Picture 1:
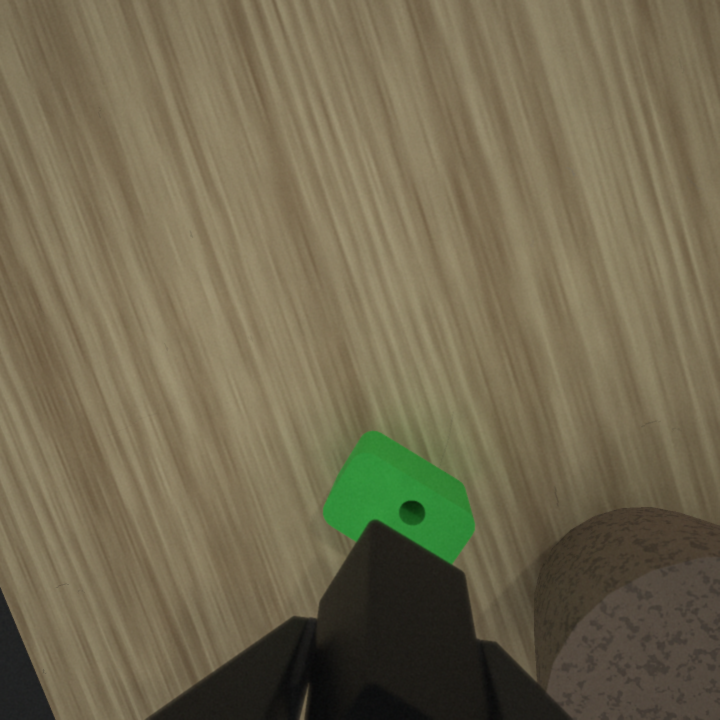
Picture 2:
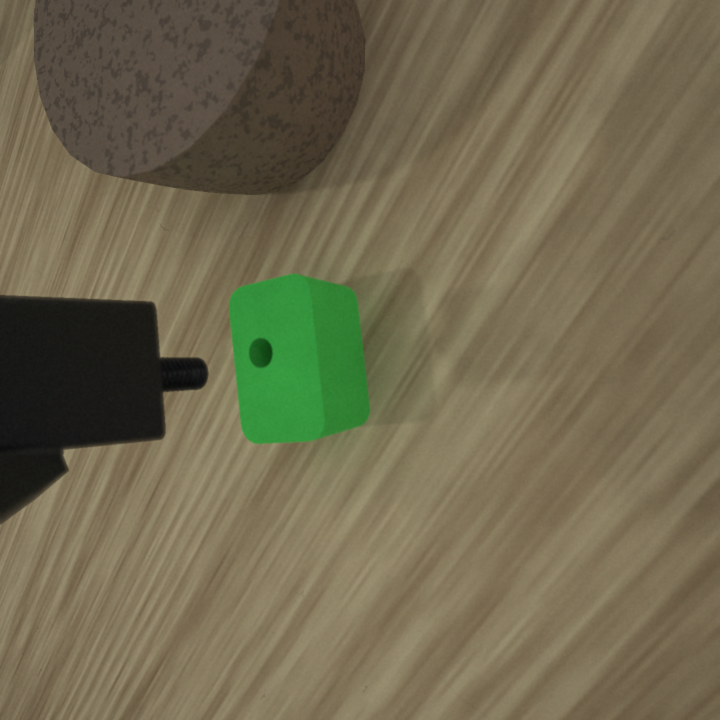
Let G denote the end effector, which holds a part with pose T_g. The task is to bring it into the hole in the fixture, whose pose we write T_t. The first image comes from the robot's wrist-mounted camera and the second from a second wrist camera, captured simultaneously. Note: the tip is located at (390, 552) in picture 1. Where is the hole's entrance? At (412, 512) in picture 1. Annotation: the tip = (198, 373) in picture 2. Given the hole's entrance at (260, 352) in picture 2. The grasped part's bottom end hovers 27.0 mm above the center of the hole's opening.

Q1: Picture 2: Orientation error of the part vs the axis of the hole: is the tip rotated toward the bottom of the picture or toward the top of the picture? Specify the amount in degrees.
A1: down, 1°
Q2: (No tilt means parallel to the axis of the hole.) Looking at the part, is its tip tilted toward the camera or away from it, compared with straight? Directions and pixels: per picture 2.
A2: toward
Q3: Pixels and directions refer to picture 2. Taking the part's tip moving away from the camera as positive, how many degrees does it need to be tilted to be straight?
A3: 4°
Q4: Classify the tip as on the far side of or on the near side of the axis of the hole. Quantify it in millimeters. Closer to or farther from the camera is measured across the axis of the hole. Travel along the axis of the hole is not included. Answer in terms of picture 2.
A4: near side, 3 mm
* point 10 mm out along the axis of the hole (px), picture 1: (411, 526)
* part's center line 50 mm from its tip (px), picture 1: (393, 688)
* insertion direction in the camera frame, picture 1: [0.11, -0.12, 0.99]
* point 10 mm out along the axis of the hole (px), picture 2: (237, 353)
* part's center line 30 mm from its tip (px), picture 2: (65, 377)
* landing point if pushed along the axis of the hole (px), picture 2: (269, 369)
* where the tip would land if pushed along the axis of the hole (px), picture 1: (394, 510)
